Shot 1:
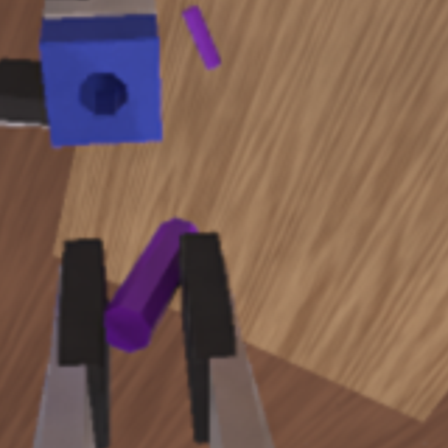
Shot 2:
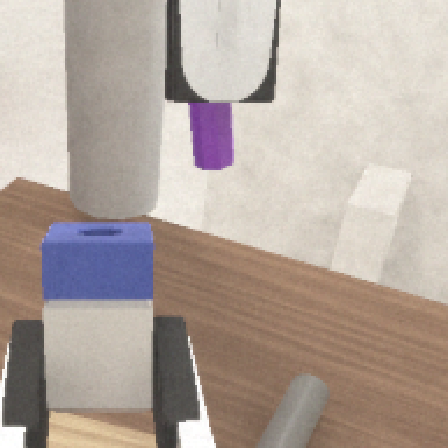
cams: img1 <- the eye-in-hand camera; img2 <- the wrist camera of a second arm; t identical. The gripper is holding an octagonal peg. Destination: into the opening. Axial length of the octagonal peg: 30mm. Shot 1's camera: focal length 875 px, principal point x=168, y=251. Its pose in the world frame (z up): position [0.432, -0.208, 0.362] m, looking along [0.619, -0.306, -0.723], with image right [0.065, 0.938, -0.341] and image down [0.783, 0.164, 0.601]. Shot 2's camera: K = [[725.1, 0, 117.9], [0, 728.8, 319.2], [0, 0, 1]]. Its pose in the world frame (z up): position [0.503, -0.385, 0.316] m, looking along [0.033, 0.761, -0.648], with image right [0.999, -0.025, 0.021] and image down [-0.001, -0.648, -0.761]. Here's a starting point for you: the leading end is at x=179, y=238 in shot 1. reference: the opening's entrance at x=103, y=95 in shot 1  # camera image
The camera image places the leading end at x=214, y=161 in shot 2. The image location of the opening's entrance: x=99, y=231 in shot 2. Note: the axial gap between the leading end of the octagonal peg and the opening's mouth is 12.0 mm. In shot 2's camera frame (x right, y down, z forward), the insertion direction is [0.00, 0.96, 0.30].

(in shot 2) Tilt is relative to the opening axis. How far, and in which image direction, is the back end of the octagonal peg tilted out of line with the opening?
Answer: 7° to the left
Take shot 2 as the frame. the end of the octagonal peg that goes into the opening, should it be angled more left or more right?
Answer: left
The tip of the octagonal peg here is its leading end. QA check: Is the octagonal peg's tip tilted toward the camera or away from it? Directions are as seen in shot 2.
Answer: The tip is tilted 20° away from the camera.
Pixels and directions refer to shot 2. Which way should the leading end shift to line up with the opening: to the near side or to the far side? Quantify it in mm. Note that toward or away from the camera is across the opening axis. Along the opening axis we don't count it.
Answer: Near side, 13 mm
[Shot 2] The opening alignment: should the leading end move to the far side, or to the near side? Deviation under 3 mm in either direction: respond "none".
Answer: Near side
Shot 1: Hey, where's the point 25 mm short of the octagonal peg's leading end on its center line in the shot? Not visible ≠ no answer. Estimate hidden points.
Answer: x=135, y=312
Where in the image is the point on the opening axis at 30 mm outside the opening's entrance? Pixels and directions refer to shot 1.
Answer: x=102, y=191
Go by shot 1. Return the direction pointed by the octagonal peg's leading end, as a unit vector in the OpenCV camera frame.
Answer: [0.28, -0.47, 0.83]
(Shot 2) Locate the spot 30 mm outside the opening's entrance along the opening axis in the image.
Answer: x=98, y=63
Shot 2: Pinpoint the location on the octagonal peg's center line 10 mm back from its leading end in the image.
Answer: x=211, y=113
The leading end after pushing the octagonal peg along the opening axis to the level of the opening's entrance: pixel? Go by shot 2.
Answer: x=212, y=221
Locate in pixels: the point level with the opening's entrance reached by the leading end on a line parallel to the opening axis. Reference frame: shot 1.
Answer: x=175, y=200
